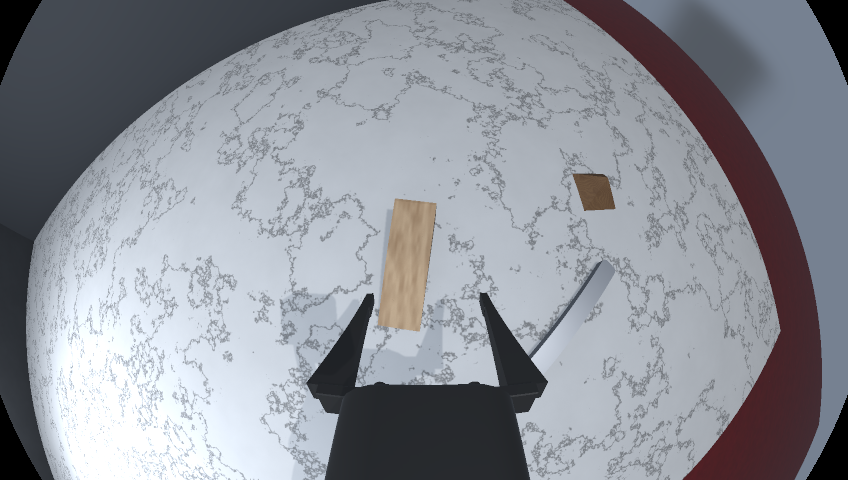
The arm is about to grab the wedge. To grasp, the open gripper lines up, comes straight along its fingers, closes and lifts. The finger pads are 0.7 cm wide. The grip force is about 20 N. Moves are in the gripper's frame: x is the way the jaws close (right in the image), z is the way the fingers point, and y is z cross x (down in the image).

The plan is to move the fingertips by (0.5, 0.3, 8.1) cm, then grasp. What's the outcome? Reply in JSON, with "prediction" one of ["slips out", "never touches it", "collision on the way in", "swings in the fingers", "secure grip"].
{"prediction": "collision on the way in"}

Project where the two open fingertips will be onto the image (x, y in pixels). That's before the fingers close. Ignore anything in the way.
(395, 243) and (470, 243)

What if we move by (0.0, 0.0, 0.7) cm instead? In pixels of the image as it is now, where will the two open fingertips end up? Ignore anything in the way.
(375, 290) and (477, 290)

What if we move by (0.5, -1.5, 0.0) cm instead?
(379, 276) and (490, 275)

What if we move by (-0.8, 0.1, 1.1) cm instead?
(365, 288) and (464, 287)

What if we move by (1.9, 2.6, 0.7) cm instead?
(406, 321) and (500, 319)
